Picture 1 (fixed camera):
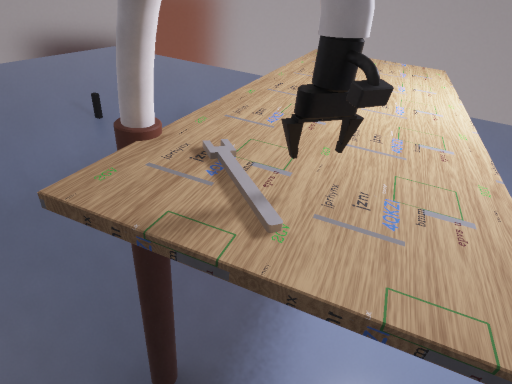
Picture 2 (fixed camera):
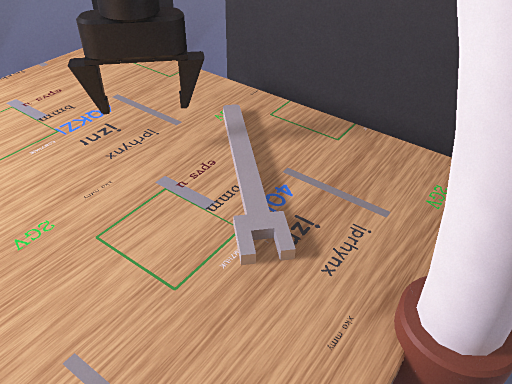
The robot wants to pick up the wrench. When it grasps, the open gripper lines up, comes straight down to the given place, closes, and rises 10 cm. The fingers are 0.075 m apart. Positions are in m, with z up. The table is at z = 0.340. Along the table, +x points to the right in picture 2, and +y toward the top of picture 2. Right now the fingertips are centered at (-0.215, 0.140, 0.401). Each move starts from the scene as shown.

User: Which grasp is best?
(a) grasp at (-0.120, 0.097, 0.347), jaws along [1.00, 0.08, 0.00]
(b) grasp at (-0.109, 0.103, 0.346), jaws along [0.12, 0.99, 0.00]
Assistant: (a)

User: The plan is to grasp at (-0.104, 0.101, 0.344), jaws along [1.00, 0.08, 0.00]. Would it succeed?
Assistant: Yes.

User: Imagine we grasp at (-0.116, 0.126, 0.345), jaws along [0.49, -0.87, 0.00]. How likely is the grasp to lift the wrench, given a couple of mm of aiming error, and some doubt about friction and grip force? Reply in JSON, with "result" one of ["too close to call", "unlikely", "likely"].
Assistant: {"result": "unlikely"}

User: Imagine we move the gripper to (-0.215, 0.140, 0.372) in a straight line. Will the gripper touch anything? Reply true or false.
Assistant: false

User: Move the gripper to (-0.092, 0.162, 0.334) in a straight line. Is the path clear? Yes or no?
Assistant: No
